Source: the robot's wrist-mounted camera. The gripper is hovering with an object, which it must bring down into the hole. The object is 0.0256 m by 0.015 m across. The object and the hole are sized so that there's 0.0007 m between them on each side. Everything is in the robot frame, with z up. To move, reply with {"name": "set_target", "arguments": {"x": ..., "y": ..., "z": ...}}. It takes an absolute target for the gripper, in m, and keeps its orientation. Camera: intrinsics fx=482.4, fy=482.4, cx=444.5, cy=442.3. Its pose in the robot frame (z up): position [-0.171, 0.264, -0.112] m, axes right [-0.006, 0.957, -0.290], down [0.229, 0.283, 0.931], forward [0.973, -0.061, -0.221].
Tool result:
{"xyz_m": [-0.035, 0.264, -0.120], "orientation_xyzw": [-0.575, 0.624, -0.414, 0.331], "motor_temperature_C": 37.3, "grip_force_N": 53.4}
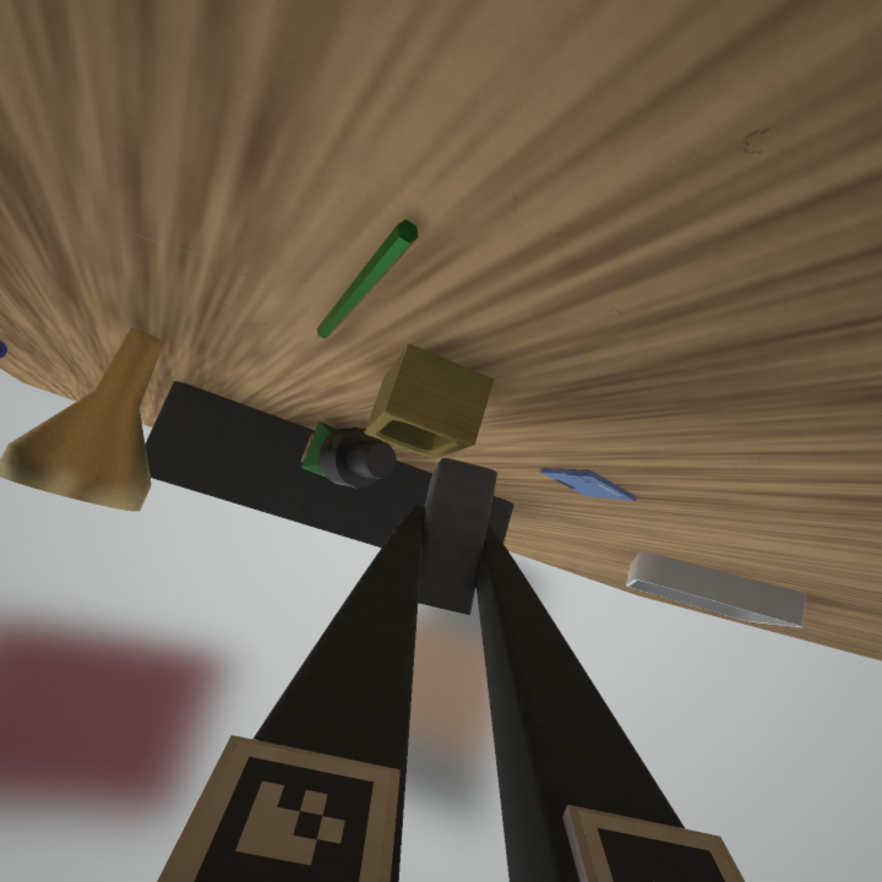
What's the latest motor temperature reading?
37.3 C
